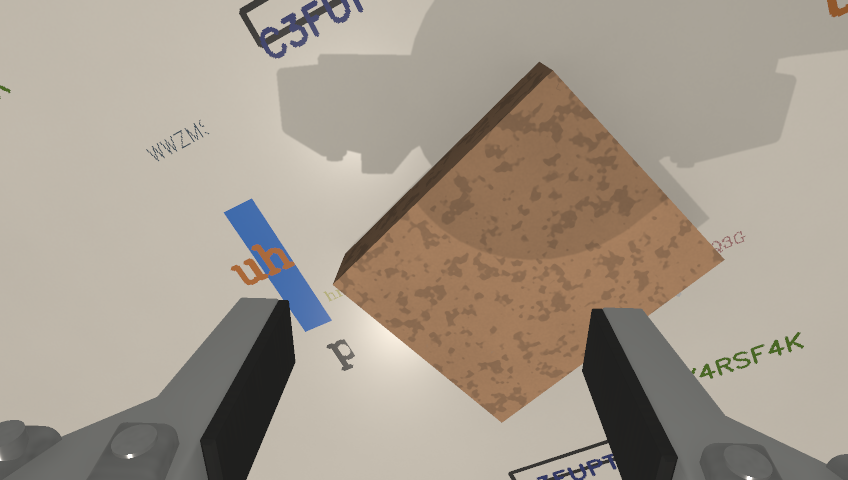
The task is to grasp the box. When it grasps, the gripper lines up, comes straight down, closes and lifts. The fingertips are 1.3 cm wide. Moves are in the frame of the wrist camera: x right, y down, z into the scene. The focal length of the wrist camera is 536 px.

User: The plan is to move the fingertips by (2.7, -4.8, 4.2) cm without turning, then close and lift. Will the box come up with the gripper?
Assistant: No.
